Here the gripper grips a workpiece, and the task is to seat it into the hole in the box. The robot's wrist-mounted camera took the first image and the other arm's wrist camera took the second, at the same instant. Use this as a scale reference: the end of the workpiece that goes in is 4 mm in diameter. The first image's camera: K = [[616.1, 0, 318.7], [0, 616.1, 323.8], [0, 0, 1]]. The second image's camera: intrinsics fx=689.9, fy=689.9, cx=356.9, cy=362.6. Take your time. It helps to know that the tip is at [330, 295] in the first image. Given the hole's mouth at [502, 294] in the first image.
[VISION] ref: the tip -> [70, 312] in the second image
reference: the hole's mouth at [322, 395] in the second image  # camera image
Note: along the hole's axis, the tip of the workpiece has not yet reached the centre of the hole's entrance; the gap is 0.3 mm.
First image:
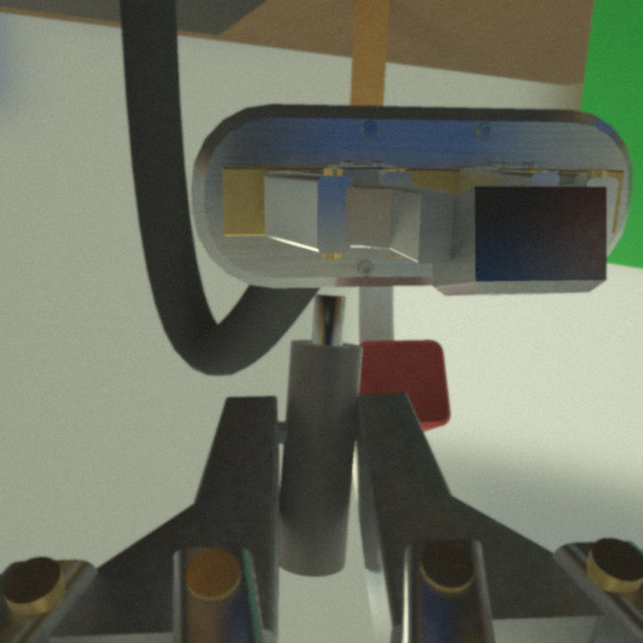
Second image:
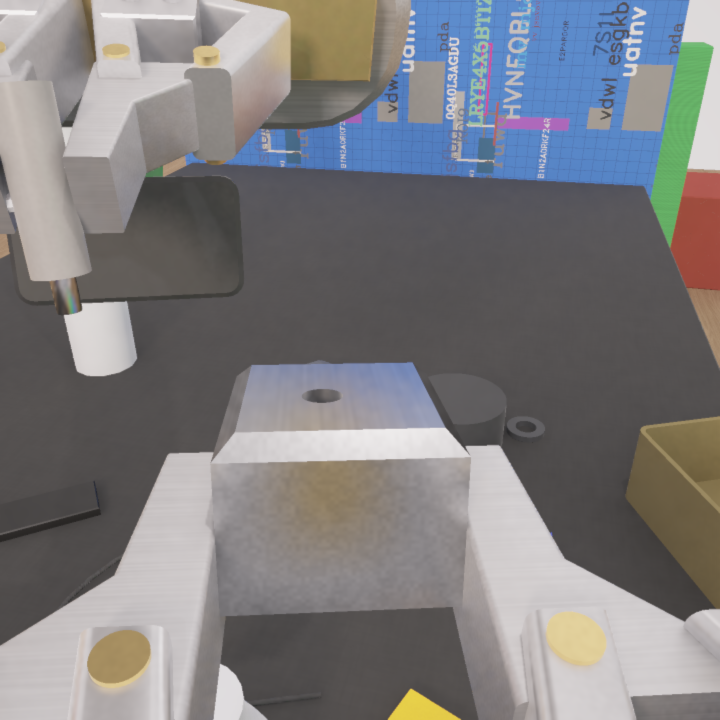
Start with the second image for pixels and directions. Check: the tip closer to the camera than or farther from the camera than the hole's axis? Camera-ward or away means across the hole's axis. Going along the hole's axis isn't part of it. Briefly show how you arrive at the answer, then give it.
The second image: tip at [70, 312], hole at [322, 395]
The first image: tip at [330, 295], hole at [502, 294]
Let g be the gap along the axis, d the offset away from the second image's camera, and s the offset to the right in the second image
s ≈ -31.1 mm
In the second image it looks 14.1 mm out along the axis: 0.94 g + 0.33 d + 0.07 s = 14.1
In the first image it looks -0.4 mm out along the axis: 1.0 g - 0.01 d = -0.4
Solving: g = 0.1 mm, d = 49.1 mm
=> Farther
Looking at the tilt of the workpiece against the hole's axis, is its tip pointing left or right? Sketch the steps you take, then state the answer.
Tip at [70, 312]
30 mm back along its center line: [25, 117]
If it were straight, that would be at [46, 116]
The difference has a component of 20.3 px left
At about 7.26 px/mm, that's 20.3 / 7.26 = 2.8 mm
Its tail end leans asin(2.8 / 30) = 5° that way, so its tip points right
=> Right
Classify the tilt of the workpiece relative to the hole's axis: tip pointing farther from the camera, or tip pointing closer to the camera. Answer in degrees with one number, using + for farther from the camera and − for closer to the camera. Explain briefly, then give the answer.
If it were straight, the workpiece would be seen about 78° from end-on
It's seen about 78° from end-on
Its tail end leans 78 - 78 = 0°
=> 0
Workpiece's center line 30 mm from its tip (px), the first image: [312, 525]
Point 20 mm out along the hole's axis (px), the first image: [502, 393]
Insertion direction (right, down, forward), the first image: [-0.02, -1.00, -0.03]
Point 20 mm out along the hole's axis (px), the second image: [320, 209]
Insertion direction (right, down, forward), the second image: [-0.01, 0.96, 0.29]
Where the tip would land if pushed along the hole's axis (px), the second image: [70, 314]
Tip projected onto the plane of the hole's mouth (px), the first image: [330, 292]
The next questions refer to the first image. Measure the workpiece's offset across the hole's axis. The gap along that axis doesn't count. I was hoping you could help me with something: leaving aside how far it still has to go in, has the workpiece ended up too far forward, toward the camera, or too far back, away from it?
forward
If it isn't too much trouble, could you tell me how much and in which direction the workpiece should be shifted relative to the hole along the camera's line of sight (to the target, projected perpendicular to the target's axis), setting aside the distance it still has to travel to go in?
51.3 mm away from the camera
